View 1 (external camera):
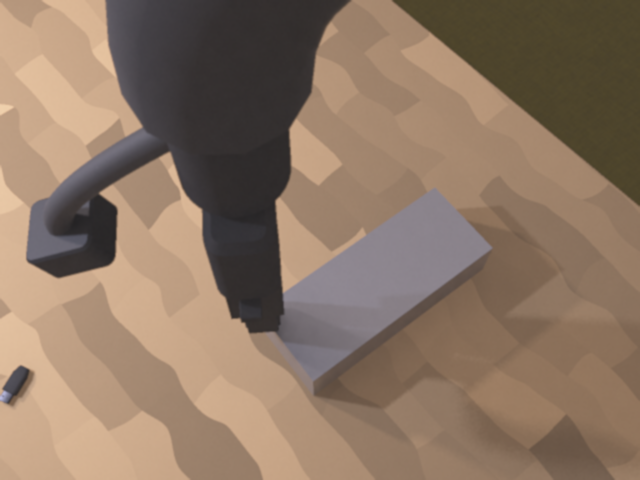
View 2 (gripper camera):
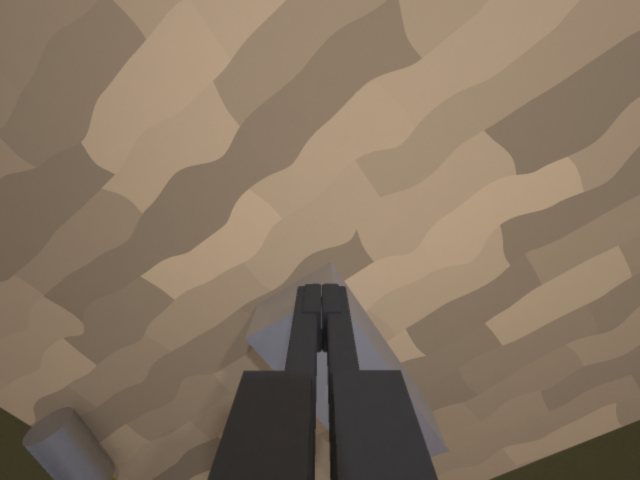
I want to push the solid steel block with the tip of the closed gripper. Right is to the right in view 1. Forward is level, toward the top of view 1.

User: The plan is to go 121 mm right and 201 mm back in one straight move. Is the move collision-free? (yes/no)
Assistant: yes
